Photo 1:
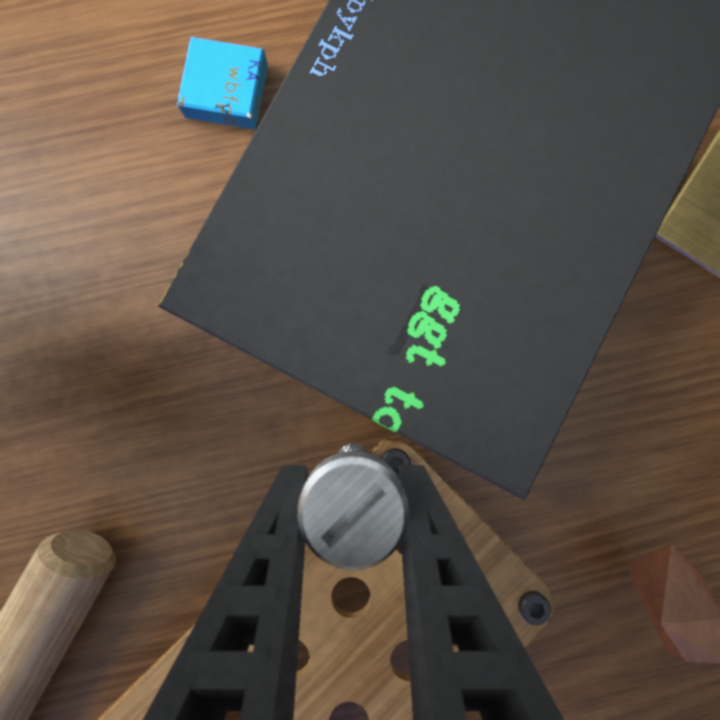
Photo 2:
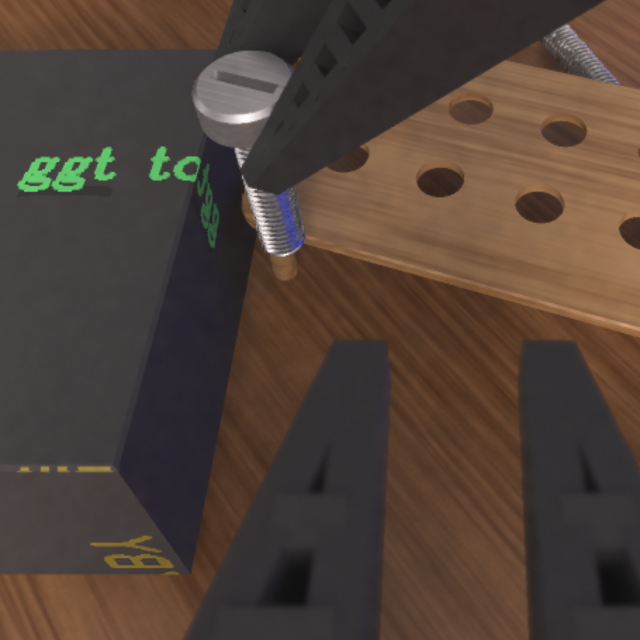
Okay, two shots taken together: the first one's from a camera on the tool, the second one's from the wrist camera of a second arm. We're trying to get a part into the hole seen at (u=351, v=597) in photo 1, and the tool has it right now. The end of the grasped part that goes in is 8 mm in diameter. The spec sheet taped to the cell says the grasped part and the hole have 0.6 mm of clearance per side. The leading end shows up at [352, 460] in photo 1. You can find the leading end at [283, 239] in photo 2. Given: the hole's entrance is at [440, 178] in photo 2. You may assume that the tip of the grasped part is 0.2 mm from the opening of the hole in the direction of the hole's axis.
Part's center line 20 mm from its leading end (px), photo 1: [353, 481]
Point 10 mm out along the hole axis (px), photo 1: [350, 624]
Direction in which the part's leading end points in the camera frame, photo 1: [0.00, 0.06, 1.00]
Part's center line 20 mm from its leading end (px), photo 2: [264, 165]
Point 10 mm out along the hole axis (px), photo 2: [439, 142]
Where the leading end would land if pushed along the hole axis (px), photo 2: [283, 240]
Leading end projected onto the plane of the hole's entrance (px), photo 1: [352, 460]

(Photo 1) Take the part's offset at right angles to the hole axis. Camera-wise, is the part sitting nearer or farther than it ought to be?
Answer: nearer

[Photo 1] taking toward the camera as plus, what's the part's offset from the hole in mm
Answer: +31.1 mm

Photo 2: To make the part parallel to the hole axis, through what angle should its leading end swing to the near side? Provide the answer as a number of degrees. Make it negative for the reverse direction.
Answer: 0
